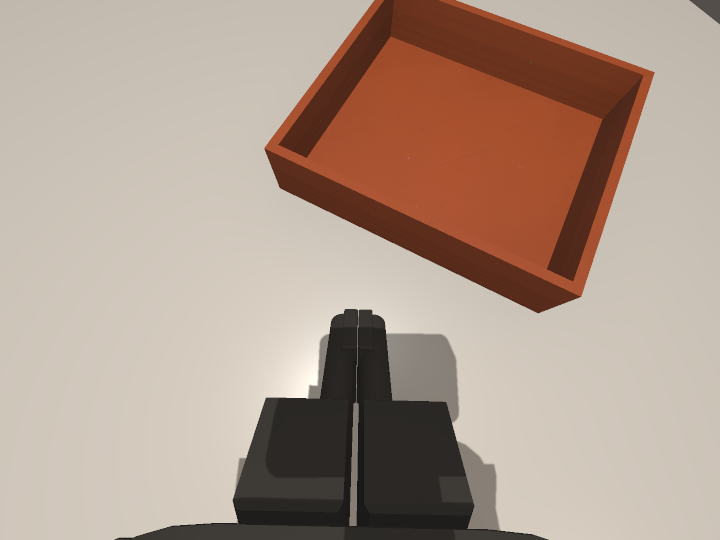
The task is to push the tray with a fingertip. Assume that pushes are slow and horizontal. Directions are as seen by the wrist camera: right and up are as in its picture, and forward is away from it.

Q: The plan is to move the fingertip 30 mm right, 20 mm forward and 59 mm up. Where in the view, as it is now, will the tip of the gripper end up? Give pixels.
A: [428, 189]

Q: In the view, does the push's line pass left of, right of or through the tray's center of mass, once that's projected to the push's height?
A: Through it

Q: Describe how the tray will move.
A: It slides along with almost no turn.
